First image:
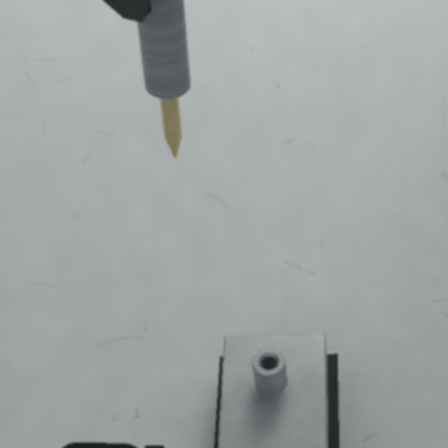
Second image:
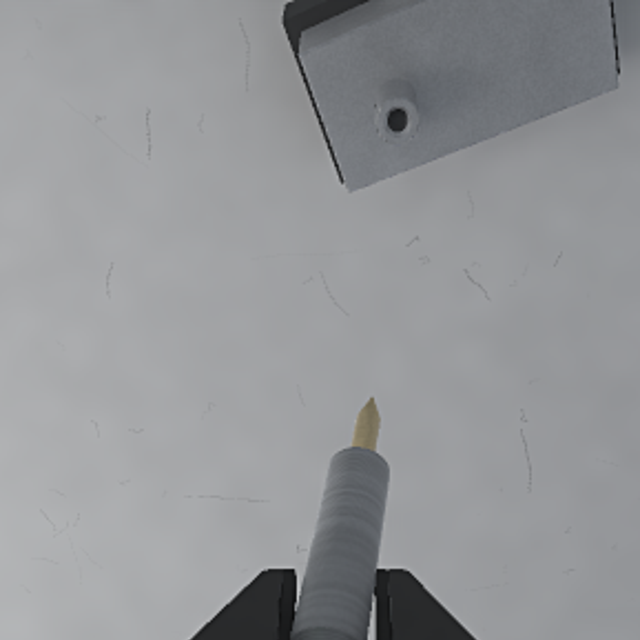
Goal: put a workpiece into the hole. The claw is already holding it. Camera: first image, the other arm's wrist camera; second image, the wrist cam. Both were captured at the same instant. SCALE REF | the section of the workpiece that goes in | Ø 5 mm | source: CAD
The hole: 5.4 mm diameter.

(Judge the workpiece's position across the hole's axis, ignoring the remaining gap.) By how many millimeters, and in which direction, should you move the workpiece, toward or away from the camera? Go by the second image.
24.1 mm toward the camera

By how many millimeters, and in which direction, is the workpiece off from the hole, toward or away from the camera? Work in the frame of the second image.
24.1 mm away from the camera

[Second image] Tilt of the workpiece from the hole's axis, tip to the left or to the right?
right

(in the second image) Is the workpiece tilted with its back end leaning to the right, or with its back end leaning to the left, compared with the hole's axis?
left

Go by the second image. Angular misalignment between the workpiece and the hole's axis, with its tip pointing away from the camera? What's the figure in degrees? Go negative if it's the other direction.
1
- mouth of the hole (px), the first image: (268, 361)
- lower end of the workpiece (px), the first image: (175, 157)
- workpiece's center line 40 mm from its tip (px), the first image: (162, 32)
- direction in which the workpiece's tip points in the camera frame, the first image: [-0.05, 0.67, 0.74]
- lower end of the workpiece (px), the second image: (372, 398)
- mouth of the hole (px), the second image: (397, 122)
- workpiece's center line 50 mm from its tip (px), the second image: (341, 569)
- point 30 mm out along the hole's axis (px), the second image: (402, 170)
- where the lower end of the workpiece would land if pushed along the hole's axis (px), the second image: (367, 221)
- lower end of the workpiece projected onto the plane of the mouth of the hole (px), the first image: (209, 324)
